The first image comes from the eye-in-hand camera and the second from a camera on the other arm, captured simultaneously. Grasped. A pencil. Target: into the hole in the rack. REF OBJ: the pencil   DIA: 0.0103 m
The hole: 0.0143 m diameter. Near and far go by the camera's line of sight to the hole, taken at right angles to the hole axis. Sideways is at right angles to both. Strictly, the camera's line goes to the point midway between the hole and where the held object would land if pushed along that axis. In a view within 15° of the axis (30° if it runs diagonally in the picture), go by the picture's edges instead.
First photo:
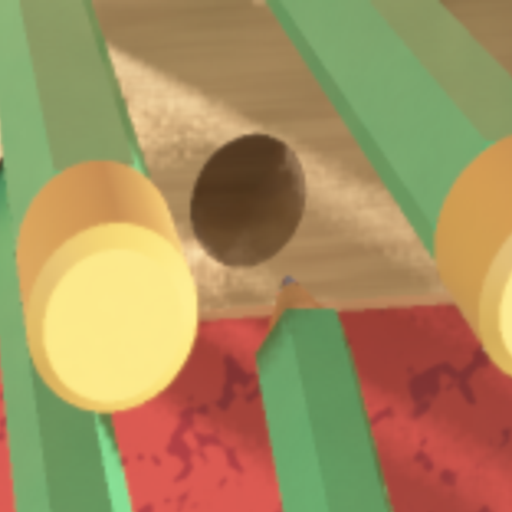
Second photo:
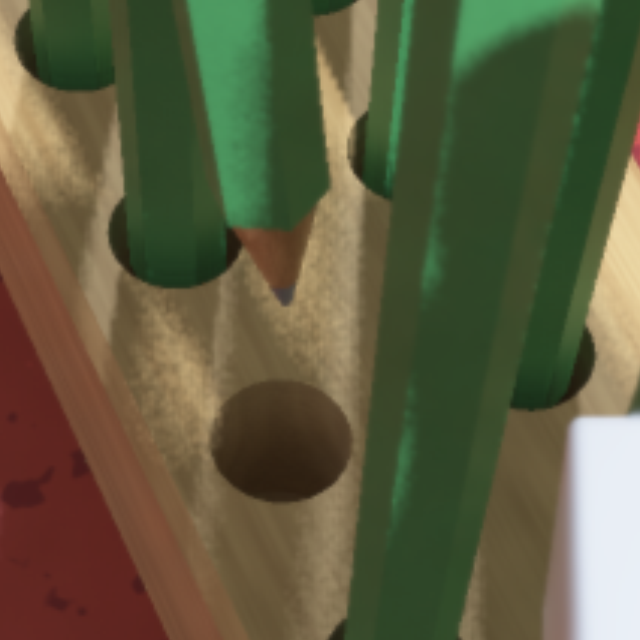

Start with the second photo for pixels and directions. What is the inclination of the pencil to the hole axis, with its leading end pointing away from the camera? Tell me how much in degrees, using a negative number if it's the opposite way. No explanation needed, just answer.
-1

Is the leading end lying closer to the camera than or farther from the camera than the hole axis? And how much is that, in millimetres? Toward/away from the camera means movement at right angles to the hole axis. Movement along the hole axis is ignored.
0.7 mm closer

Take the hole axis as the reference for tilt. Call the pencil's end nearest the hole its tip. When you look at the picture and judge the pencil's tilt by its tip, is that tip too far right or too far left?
The tip is too far right.

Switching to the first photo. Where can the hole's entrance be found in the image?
[248, 202]

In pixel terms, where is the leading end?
[287, 280]

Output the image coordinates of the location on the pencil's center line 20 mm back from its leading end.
[307, 371]

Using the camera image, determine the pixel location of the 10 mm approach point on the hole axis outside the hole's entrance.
[260, 231]

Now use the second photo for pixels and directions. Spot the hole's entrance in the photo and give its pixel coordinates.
[281, 440]

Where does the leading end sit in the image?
[285, 301]

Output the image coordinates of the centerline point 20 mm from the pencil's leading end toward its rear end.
[263, 153]

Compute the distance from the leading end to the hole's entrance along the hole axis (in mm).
24.9

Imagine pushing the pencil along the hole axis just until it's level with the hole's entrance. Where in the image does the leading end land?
[280, 446]

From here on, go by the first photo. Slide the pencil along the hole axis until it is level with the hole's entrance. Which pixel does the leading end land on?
[253, 205]
